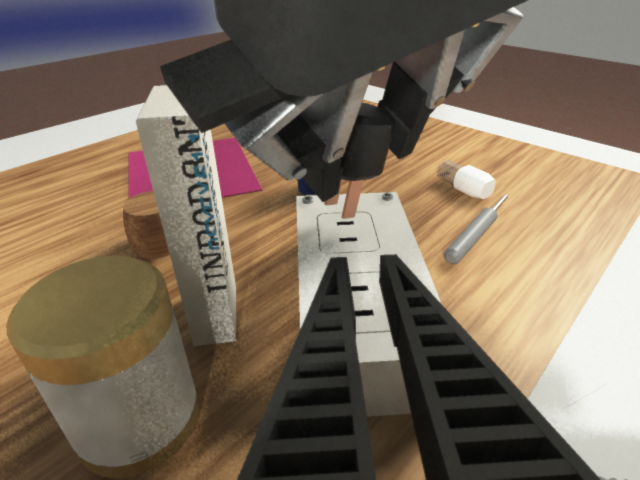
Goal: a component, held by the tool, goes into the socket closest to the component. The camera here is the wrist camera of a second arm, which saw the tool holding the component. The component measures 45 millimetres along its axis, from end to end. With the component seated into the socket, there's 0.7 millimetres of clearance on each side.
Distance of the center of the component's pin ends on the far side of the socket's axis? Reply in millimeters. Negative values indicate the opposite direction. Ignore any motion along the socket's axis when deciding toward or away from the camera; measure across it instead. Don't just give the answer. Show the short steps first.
Bottom at x=339, y=211, socket at x=346, y=231
Gap along the axis ≈ 8.0 mm
Pushed straight in, it lands at x=338, y=226
Its miss has a component of 4.5 px to the far side
Scale that way ≈ 1.27 px/mm
Offset = 4.5 / 1.27 = 3.5 mm
=> +3.5
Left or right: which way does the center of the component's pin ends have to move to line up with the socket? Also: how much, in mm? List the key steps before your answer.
Bottom at x=339, y=211, socket at x=346, y=231
Gap along the axis ≈ 8.0 mm
Pushed straight in, it lands at x=338, y=226
Its miss has a component of 8.0 px left
Scale that way ≈ 2.28 px/mm
Offset = 8.0 / 2.28 = 3.5 mm
=> Right, 3.5 mm
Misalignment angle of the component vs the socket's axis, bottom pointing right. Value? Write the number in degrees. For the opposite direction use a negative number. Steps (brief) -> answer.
Bottom at x=339, y=211
30 mm back along its center line: x=353, y=144
If it were straight, that would be at x=339, y=146
The difference has a component of 13.8 px right
At about 2.52 px/mm, that's 13.8 / 2.52 = 5.5 mm
Its back end leans asin(5.5 / 30) = 11° that way, so its bottom points left
=> -11
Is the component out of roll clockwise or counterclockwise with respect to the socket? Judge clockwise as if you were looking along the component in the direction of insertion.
Counterclockwise
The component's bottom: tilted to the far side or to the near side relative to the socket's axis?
Near side
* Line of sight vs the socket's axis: 56 degrees
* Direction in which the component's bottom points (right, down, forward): [-0.18, 0.86, 0.48]
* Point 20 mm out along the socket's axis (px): x=347, y=190
